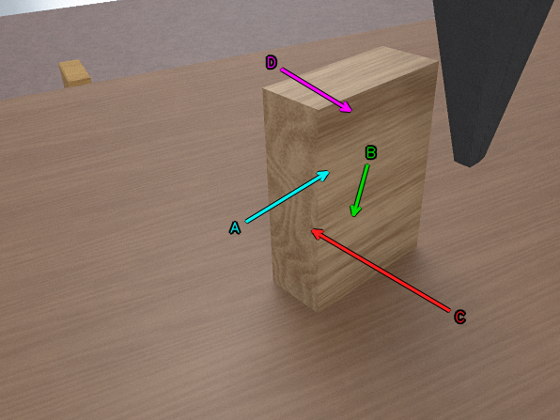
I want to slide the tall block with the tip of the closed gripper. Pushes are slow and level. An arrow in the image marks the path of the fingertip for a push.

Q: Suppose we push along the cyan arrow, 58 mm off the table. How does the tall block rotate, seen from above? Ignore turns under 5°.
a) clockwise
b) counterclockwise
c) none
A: c
